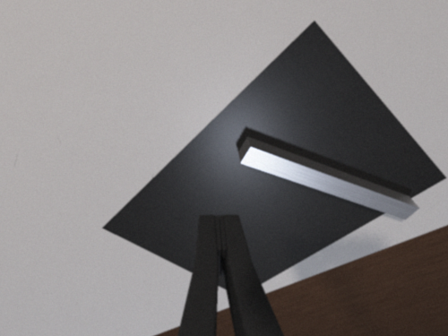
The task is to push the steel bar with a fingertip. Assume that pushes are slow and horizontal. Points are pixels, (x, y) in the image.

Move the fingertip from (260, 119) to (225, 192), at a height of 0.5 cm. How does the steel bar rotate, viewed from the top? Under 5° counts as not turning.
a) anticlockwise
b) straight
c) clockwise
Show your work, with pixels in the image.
In the image, it goes mostly down.
The center of mass is at (332, 181).
The push's line passes left of the center of mass.
Pushing down, left of the center of mass, turns it counterclockwise.
Answer: a
